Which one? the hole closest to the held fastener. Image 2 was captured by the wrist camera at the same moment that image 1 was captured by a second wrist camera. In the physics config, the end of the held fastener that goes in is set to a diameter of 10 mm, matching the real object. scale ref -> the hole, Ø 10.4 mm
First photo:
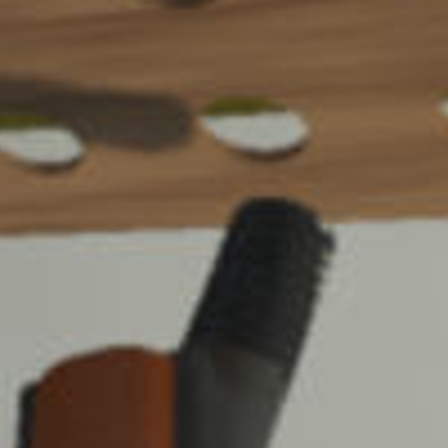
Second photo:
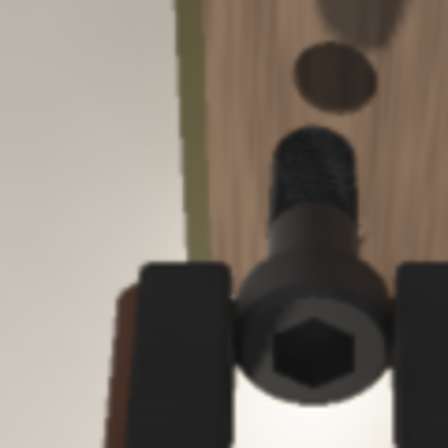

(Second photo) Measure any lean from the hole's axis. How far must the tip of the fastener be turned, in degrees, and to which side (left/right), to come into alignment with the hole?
10 degrees, right
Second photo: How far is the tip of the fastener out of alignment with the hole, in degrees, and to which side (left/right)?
10 degrees, left
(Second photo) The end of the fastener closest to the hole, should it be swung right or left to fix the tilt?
It should be swung right.
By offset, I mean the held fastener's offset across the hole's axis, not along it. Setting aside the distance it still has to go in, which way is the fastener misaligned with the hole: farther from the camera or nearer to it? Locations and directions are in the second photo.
Farther
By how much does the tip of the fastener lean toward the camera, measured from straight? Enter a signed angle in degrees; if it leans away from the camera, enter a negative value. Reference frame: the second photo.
-7°
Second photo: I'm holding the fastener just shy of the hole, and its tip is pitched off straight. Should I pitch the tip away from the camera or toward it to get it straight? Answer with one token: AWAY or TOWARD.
TOWARD
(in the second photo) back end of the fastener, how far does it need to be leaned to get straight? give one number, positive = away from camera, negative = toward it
+7°
